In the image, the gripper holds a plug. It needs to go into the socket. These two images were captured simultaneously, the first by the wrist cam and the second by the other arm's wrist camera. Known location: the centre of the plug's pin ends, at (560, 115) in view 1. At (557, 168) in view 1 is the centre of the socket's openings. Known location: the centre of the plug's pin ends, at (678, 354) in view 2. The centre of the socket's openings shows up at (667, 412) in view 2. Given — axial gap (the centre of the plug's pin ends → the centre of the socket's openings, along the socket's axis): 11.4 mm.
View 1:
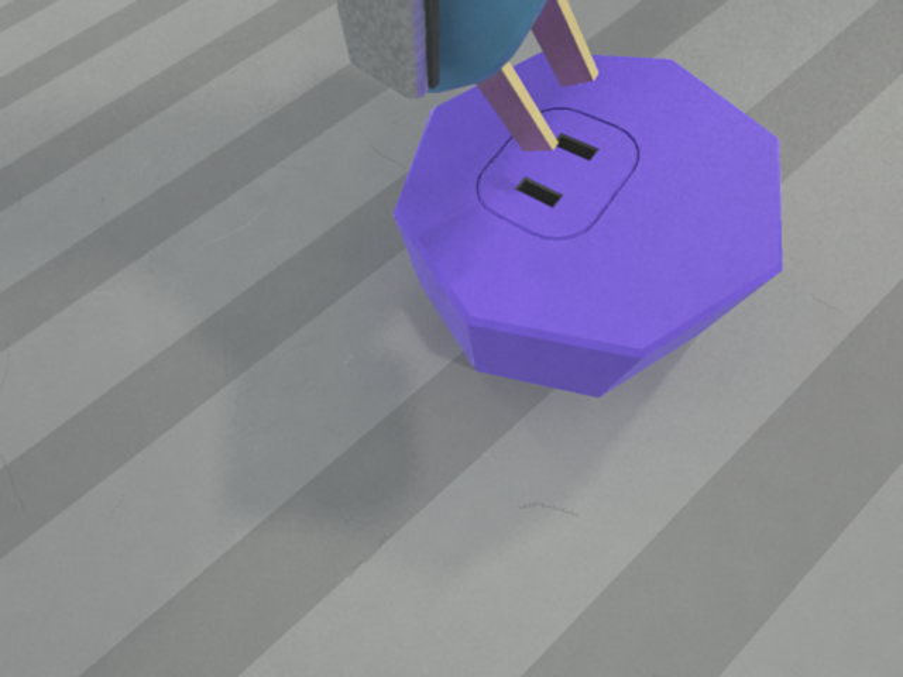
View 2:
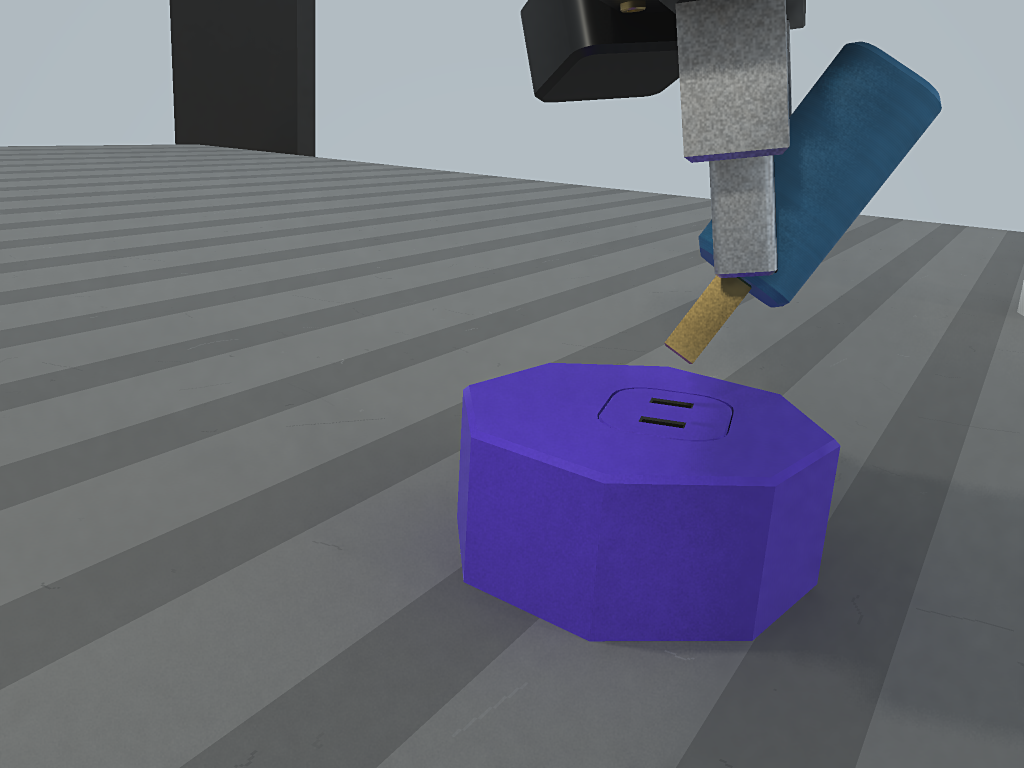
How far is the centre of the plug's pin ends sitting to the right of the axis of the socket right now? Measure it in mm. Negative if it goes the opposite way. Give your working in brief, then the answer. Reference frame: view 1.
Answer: Leading end at (560, 115), socket at (557, 168)
Gap along the axis ≈ 11.4 mm
Pushed straight in, it lands at (551, 168)
Its miss has a component of 5.3 px to the left
Scale that way ≈ 5.43 px/mm
Offset = 5.3 / 5.43 = 1.0 mm
=> -1.0
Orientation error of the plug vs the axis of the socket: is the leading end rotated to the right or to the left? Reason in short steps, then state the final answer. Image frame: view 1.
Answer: Leading end at (560, 115)
10 mm back along its center line: (530, 61)
If it were straight, that would be at (571, 50)
The difference has a component of 39.5 px to the left
At about 7.22 px/mm, that's 39.5 / 7.22 = 5.5 mm
Its tail end leans asin(5.5 / 10) = 33° that way, so its leading end points to the right
=> Right
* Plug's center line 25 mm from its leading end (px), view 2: (763, 245)
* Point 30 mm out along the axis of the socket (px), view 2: (684, 255)
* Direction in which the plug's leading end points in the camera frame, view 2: [-0.59, 0.79, 0.16]
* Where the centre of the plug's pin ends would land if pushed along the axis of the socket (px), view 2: (671, 412)
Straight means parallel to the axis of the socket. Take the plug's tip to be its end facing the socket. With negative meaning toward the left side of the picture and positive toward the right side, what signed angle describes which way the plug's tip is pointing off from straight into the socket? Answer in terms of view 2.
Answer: -31°
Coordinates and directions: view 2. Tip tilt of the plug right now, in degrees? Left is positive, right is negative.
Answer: +31°
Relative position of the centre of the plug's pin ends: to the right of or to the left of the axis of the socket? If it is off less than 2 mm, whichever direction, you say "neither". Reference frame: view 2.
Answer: neither
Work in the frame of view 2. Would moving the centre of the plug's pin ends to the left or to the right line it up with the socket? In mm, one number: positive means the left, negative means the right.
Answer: 0.9
